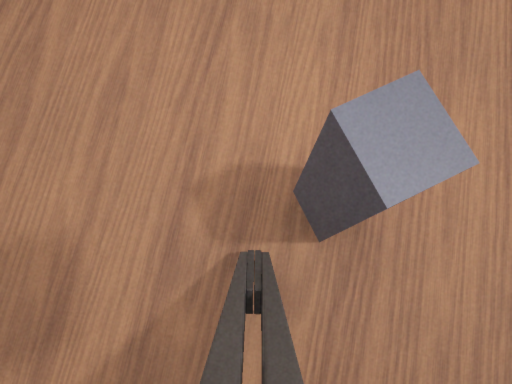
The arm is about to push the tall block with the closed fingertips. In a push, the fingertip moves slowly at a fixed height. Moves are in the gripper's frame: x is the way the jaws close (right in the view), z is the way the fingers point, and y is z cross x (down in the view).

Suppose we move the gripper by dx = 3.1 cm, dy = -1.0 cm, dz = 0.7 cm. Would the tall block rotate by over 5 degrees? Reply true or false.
true

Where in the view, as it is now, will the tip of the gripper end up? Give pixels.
[335, 230]
